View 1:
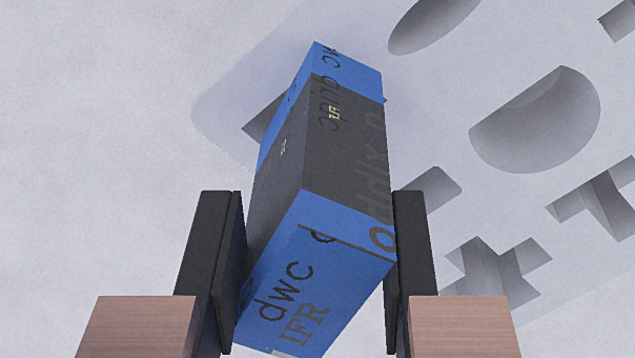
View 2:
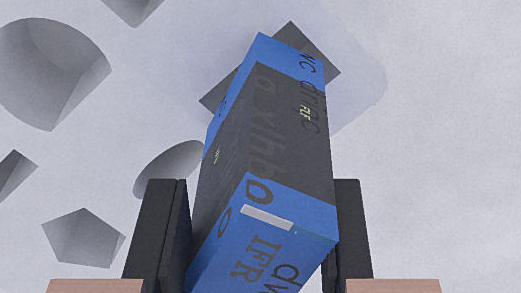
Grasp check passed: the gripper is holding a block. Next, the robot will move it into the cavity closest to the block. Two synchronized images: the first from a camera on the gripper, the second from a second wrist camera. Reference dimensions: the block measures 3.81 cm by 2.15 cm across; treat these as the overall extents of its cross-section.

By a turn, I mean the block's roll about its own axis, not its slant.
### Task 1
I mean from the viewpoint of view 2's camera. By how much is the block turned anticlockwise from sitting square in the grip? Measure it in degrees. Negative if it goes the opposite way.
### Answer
-27.5
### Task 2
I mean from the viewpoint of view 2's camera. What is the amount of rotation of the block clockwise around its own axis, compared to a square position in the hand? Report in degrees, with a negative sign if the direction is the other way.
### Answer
27.5
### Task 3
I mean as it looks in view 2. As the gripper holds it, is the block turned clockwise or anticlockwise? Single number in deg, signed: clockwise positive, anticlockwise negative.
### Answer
27.5
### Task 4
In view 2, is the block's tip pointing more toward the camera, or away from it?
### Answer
away
